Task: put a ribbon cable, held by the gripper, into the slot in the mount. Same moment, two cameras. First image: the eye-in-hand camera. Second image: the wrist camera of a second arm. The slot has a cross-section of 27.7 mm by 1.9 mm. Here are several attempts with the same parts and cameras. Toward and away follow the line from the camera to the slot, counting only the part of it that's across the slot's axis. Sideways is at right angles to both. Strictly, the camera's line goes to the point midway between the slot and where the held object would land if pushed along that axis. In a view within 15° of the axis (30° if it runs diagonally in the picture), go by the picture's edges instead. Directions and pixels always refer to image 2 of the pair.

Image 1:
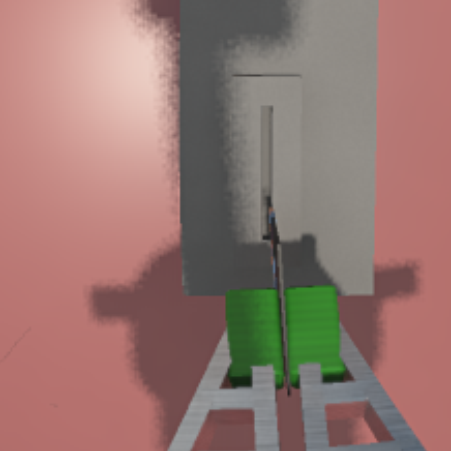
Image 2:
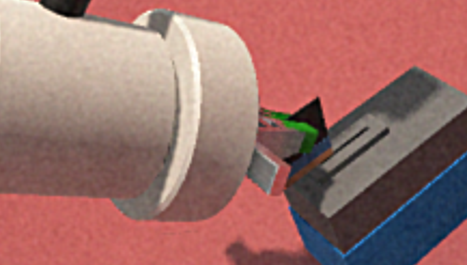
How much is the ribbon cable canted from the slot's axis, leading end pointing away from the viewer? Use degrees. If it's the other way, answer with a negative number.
0
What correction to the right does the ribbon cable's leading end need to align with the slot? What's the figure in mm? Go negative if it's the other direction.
17.6
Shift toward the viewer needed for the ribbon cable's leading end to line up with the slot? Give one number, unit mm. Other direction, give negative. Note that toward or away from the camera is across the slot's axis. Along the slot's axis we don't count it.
-9.4
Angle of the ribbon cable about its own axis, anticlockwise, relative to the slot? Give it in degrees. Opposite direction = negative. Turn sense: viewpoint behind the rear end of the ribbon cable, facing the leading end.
3

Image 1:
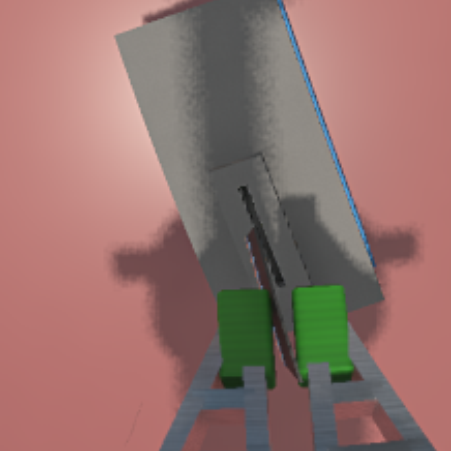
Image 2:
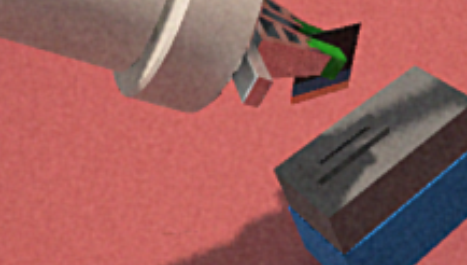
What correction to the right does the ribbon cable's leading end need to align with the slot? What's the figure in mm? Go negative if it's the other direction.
3.0
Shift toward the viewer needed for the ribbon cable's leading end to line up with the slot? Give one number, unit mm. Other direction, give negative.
-1.6
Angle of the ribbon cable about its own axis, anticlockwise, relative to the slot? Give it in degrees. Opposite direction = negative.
-5

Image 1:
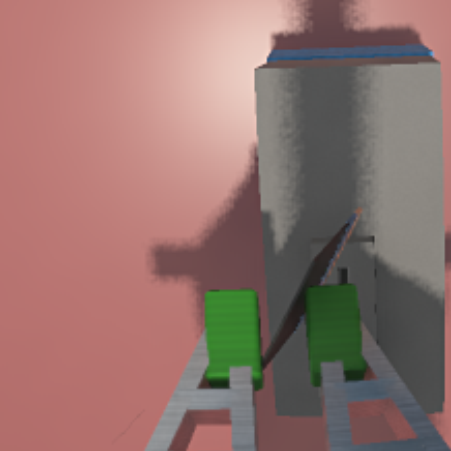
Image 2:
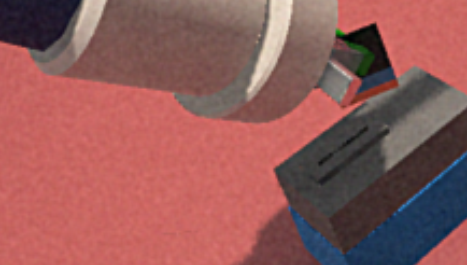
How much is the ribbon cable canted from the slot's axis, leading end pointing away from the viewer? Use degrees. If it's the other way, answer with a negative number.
-11
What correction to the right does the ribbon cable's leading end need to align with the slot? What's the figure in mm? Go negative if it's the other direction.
-16.8
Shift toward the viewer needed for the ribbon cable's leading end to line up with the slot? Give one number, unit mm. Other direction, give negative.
10.6
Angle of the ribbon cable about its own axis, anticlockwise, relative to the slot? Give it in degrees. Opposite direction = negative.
-27

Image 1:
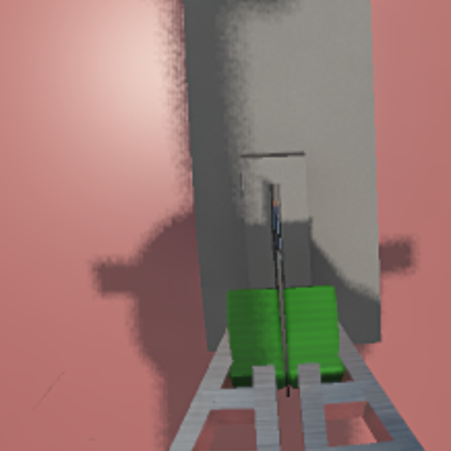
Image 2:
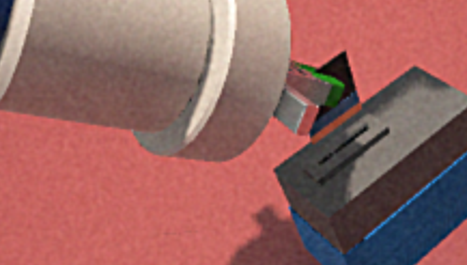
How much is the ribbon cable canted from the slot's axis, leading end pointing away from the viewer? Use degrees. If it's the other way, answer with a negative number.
0
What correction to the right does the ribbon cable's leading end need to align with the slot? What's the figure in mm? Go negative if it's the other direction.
0.0
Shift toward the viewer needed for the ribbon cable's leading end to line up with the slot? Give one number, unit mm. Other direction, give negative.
0.0
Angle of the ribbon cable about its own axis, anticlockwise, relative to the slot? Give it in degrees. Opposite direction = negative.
0
